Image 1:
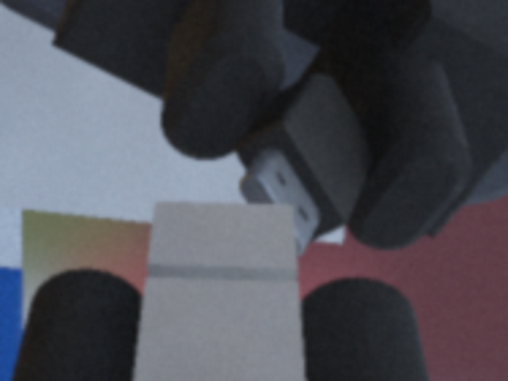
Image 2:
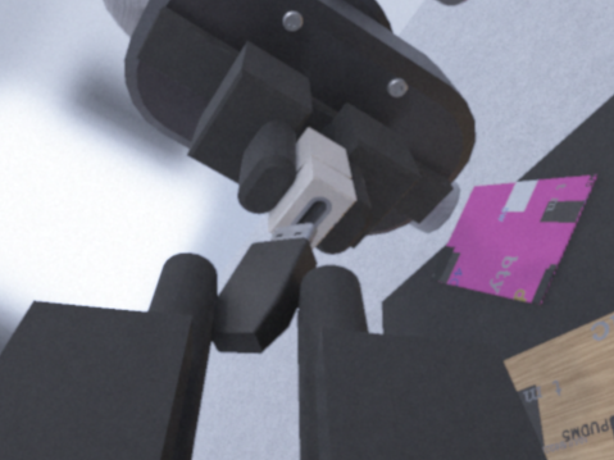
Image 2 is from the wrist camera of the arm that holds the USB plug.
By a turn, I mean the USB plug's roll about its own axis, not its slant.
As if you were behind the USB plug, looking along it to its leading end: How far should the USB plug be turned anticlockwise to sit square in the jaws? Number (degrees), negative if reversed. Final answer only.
-25
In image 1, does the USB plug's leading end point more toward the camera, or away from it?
toward
